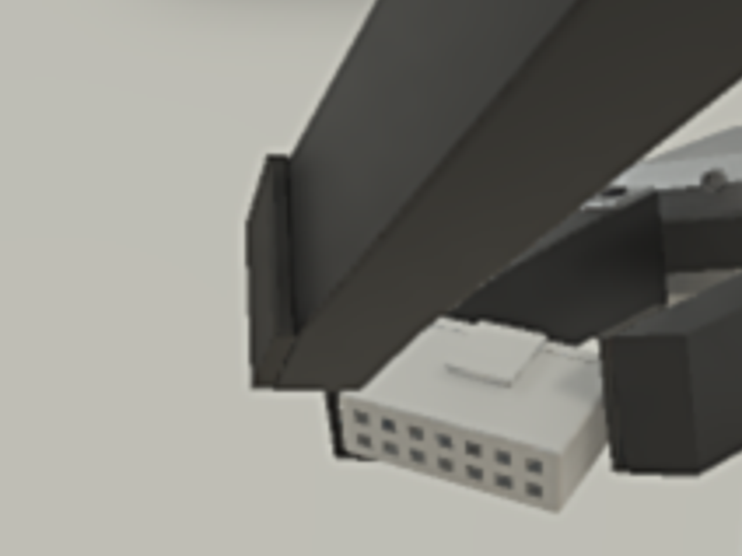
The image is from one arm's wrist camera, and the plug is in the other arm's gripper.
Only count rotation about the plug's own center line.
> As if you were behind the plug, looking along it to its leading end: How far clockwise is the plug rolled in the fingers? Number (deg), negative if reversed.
-16

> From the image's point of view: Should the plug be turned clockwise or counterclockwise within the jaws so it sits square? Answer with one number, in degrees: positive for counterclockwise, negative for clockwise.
+16

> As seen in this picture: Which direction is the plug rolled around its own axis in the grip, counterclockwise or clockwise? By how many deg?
Clockwise, 16°
